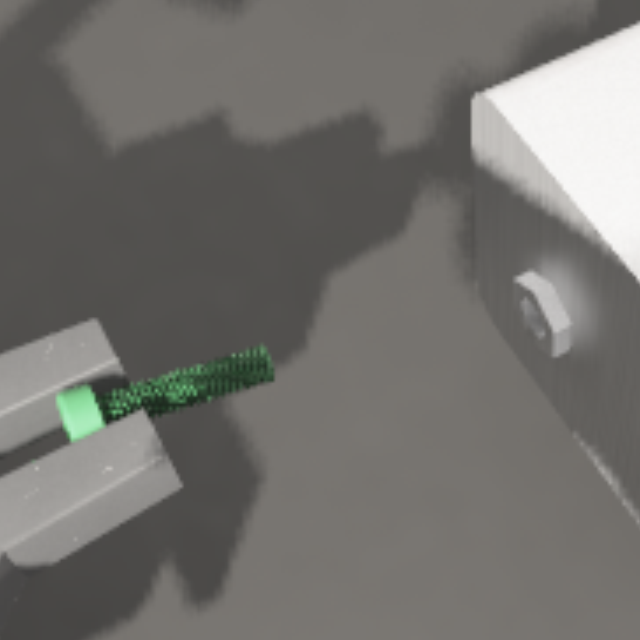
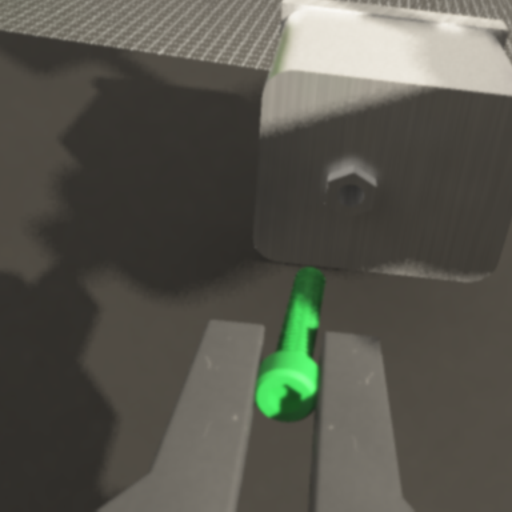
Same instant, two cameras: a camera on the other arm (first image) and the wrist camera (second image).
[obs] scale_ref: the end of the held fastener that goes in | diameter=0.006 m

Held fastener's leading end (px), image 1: (268, 363)
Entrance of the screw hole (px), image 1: (533, 318)
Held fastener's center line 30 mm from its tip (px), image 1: (66, 425)
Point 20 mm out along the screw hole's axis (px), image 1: (426, 372)
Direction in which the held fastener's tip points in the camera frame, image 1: [0.88, -0.30, 0.38]
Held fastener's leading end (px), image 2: (310, 280)
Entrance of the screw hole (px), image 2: (350, 195)
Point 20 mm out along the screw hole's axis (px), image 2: (349, 246)
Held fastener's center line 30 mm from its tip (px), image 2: (284, 399)
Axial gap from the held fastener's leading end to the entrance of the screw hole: 42.0 mm
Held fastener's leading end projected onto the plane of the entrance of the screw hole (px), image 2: (321, 161)
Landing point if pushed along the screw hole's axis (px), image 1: (506, 248)
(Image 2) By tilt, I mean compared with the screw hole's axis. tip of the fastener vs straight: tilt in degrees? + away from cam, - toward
+10°
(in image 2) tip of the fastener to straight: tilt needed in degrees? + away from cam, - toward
-10°
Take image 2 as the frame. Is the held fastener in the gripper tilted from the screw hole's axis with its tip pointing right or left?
Right
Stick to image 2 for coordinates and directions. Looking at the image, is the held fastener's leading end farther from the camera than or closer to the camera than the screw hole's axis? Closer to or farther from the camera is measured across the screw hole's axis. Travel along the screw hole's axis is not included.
Closer
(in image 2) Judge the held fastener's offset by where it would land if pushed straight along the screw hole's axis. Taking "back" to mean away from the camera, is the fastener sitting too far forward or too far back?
too far forward
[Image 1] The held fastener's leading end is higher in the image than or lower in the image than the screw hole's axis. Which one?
Higher
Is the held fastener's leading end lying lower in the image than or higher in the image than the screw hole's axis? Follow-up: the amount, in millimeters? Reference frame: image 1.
Higher, 12.1 mm
